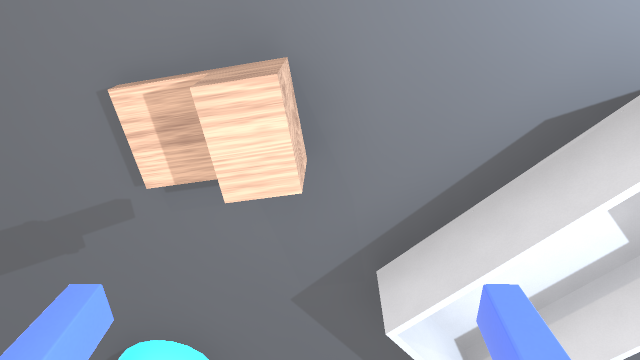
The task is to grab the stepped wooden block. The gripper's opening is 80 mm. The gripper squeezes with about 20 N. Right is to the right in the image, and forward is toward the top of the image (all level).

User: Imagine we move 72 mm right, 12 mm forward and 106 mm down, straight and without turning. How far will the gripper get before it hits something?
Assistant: All the way

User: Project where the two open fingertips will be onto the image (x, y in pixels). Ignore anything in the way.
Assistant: [387, 111] and [575, 108]
